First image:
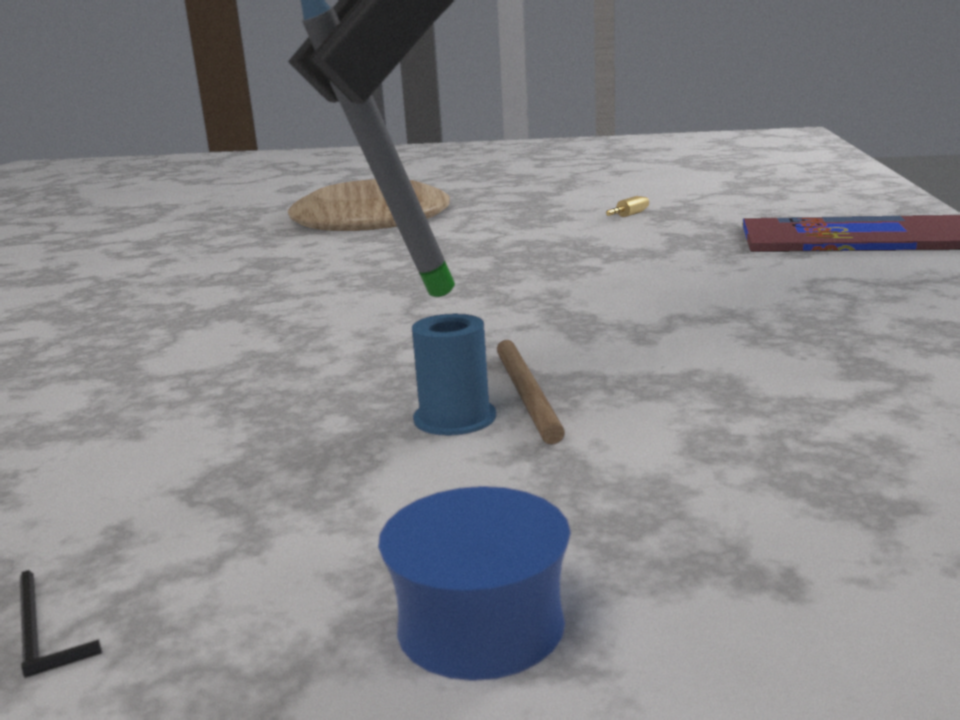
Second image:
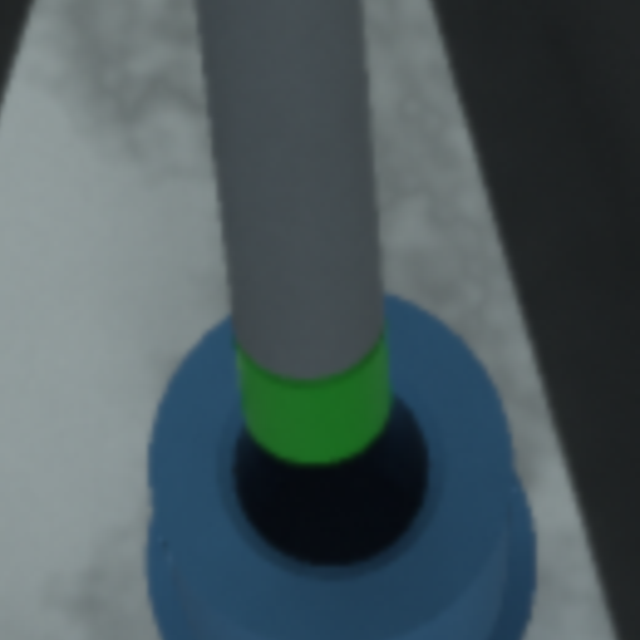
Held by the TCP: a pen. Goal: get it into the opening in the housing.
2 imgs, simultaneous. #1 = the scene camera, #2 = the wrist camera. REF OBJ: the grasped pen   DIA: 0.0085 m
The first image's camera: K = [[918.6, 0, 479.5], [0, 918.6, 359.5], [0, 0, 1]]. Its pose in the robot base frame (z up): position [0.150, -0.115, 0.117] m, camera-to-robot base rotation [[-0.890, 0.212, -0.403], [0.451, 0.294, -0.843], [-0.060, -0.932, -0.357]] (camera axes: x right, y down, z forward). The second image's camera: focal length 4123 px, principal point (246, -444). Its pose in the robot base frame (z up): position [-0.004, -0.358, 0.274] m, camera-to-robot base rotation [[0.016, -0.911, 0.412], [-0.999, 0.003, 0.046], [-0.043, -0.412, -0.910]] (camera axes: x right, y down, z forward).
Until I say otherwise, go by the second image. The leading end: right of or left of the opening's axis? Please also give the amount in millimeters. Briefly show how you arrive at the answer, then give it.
Leading end at (317, 408), opening at (330, 464)
Gap along the axis ≈ 10.6 mm
Pushed straight in, it lands at (322, 448)
Its miss has a component of 8.5 px left
Scale that way ≈ 16.93 px/mm
Offset = 8.5 / 16.93 = 0.5 mm
So: left, 0.5 mm
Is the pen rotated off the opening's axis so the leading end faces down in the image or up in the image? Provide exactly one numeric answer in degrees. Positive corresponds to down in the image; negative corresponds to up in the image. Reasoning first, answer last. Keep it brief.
Leading end at (317, 408)
30 mm back along its center line: (286, 82)
If it were straight, that would be at (300, 274)
The difference has a component of 201.7 px up in the image
At about 19.13 px/mm, that's 201.7 / 19.13 = 10.5 mm
Its rear end leans asin(10.5 / 30) = 20° that way, so its leading end points down in the image
So: +20
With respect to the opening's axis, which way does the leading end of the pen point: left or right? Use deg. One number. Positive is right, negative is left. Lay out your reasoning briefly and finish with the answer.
Leading end at (317, 408)
30 mm back along its center line: (286, 82)
If it were straight, that would be at (300, 274)
The difference has a component of 14.7 px left
At about 19.65 px/mm, that's 14.7 / 19.65 = 0.7 mm
Its rear end leans asin(0.7 / 30) = 1° that way, so its leading end points right
So: +1
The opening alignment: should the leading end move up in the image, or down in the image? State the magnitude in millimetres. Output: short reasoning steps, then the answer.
Leading end at (317, 408), opening at (330, 464)
Gap along the axis ≈ 10.6 mm
Pushed straight in, it lands at (322, 448)
Its miss has a component of 15.4 px up in the image
Scale that way ≈ 16.95 px/mm
Offset = 15.4 / 16.95 = 0.9 mm
So: down, 0.9 mm
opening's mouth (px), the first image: (447, 324)
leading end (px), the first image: (443, 291)
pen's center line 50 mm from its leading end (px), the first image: (372, 134)
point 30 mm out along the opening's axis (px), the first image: (440, 225)
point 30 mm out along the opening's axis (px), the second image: (316, 342)
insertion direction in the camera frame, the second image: [0.04, 0.41, 0.91]
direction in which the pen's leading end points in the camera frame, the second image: [0.06, 0.71, 0.71]
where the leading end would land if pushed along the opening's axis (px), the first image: (445, 325)
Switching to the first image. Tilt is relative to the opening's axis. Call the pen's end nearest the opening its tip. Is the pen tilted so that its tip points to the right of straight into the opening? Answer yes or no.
yes
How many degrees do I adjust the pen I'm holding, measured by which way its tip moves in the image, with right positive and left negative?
-18°
